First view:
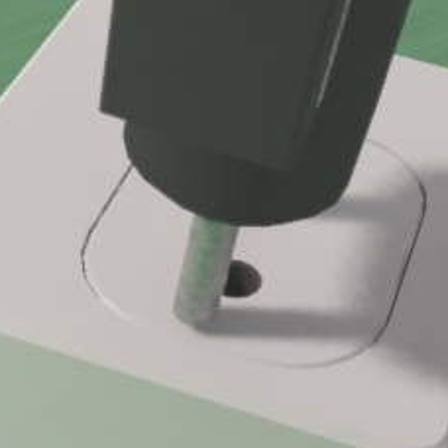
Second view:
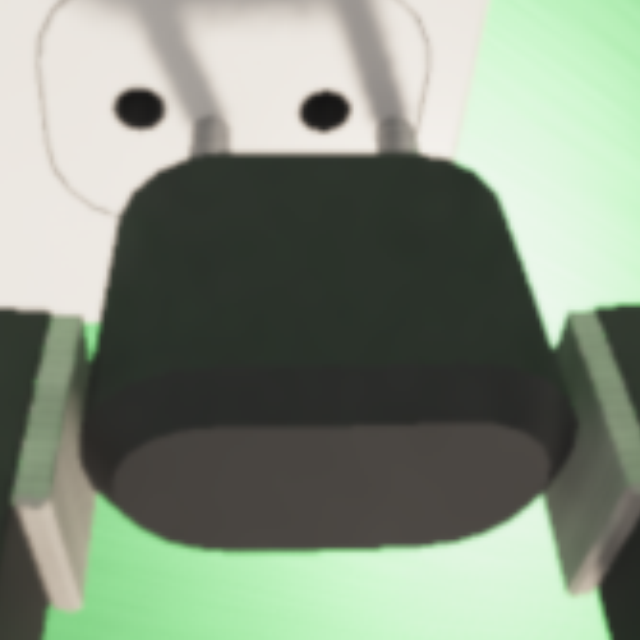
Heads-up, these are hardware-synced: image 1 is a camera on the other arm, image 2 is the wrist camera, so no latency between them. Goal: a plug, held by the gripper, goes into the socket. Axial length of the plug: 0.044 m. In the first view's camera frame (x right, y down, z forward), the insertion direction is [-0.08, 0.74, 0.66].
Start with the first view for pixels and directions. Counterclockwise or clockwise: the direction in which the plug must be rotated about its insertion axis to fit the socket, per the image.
clockwise
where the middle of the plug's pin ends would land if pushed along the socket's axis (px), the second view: [302, 128]
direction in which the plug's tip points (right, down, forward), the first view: [-0.16, 0.74, 0.65]
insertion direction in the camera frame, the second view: [-0.02, -0.61, 0.79]
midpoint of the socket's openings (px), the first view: [260, 222]
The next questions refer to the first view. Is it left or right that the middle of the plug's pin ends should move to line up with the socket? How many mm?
right, 3.5 mm
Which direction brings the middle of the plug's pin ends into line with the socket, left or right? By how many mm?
right, 3.5 mm
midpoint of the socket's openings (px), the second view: [232, 110]
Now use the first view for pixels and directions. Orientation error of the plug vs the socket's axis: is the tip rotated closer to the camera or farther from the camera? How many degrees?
closer, 1°
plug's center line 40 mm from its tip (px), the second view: [330, 449]
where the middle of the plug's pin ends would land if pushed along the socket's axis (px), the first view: [220, 259]
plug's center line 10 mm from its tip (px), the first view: [239, 179]
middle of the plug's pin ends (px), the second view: [303, 131]
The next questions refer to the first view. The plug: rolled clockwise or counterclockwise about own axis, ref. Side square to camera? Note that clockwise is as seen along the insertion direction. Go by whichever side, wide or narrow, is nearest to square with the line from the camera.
clockwise
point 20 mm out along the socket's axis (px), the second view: [236, 248]
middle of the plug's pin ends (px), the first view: [220, 255]
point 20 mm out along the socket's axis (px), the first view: [287, 65]
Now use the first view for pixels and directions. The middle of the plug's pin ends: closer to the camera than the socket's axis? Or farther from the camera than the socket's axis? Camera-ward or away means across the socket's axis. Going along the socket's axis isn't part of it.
closer
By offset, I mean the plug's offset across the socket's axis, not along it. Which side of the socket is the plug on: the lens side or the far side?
the lens side
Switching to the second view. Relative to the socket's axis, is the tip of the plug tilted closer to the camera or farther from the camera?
farther
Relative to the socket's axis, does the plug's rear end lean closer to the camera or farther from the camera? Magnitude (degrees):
closer, 4°
